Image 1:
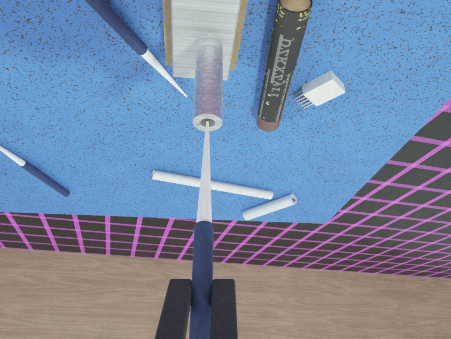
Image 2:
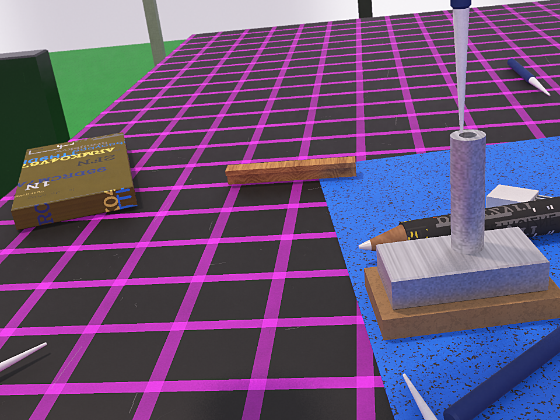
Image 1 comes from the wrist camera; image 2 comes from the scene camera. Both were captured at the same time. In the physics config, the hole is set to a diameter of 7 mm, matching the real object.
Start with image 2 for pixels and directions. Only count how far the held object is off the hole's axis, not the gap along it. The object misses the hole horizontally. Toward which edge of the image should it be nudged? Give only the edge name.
right
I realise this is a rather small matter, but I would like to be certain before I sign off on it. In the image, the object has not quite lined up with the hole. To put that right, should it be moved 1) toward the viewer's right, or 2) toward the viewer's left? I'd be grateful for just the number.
1
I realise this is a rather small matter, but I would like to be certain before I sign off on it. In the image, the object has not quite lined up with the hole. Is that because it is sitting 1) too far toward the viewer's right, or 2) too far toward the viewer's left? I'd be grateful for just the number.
2
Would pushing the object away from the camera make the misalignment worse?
No
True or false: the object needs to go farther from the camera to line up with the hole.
True
